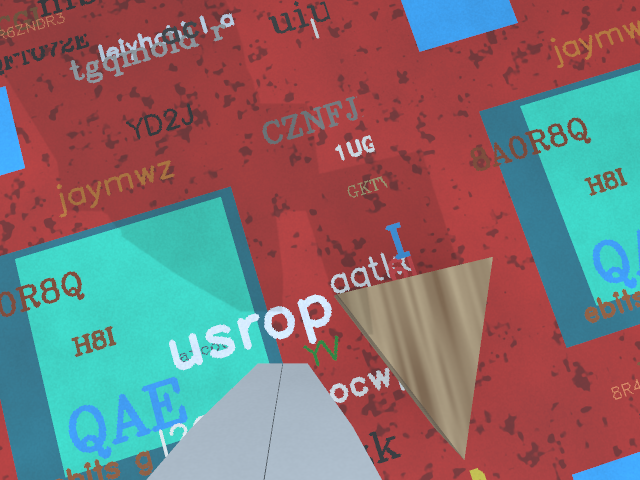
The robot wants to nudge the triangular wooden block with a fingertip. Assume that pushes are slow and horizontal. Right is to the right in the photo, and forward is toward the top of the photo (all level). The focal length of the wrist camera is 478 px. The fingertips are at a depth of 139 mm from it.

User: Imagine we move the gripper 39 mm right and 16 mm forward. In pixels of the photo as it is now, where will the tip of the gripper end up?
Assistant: [416, 327]

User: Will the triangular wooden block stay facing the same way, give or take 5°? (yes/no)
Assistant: no

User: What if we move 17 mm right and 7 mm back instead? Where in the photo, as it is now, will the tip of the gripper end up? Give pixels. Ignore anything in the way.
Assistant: [344, 409]
